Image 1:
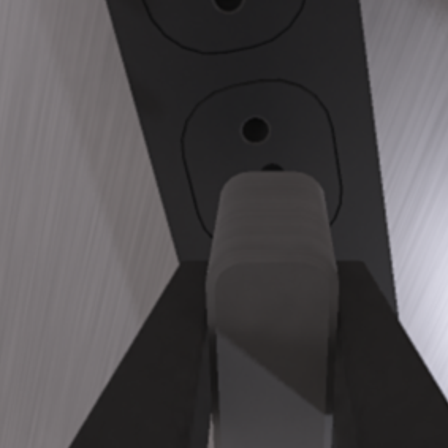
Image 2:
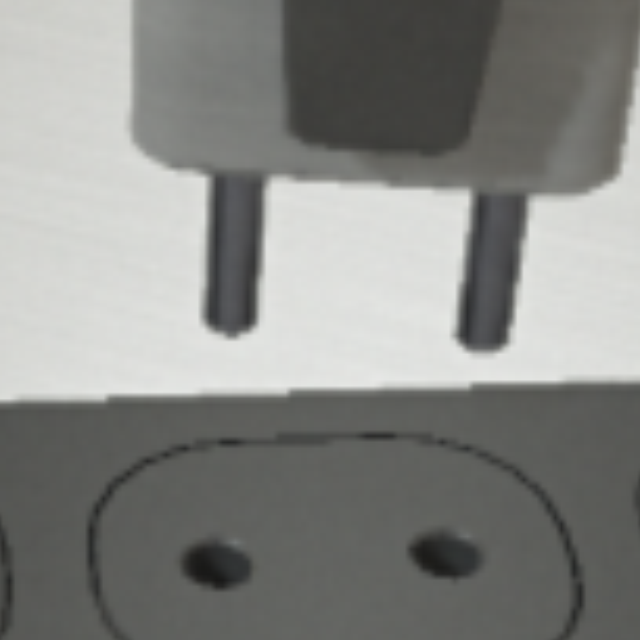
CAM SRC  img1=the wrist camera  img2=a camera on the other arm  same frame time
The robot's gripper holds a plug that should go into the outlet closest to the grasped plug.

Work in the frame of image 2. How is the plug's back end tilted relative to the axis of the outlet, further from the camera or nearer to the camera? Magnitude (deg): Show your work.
Tip at (355, 334)
10 mm back along its center line: (366, 215)
If it were straight, that would be at (367, 221)
The difference has a component of 6.0 px further from the camera
At about 7.56 px/mm, that's 6.0 / 7.56 = 0.8 mm
Its back end leans asin(0.8 / 10) = 5° that way, so its tip points nearer to the camera
So: 5 degrees further

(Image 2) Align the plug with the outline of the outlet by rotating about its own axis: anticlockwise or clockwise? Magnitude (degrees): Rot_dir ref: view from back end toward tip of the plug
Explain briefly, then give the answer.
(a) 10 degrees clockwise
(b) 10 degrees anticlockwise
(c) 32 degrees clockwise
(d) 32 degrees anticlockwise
Across its tip, its midline runs from (202, 324) to (508, 345)
Matched to the outlet, that would run from (202, 338) to (505, 331)
So it's rolled about 10° clockwise
So: b
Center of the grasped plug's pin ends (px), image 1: (272, 221)
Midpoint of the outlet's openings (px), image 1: (263, 172)
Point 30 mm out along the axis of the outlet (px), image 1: (275, 242)
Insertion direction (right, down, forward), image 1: [-0.08, -0.38, 0.92]
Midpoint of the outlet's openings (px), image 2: (333, 557)
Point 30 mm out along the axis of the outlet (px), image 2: (367, 246)
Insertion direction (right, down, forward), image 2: [-0.04, 0.71, 0.70]
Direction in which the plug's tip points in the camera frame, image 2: [-0.04, 0.77, 0.64]
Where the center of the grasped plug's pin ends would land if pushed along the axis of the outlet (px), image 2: (331, 557)
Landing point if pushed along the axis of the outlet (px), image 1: (264, 173)
